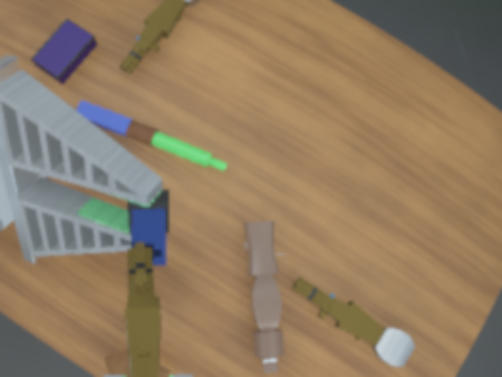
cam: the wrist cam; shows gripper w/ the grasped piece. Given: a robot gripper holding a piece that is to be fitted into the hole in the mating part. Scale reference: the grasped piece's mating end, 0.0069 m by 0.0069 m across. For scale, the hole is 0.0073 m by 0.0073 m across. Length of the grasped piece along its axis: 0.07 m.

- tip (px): (139, 250)
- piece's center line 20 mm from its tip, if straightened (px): (139, 304)
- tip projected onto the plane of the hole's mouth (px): (139, 245)
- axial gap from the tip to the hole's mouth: 2.2 mm
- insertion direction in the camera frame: [-0.01, -0.71, 0.70]

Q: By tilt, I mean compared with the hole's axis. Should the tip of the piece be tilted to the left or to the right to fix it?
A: The tip should be tilted to the right.

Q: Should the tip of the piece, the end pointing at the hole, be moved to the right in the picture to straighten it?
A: Yes
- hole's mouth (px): (149, 253)

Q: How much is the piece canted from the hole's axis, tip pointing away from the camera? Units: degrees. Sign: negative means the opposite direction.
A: 3

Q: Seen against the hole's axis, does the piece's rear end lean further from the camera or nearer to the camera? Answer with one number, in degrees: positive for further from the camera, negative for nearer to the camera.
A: -3

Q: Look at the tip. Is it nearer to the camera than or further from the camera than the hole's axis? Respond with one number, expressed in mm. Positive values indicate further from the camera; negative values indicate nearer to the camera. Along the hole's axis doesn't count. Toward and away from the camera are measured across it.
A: -3.3

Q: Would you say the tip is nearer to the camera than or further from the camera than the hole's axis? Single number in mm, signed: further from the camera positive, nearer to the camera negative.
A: -3.3
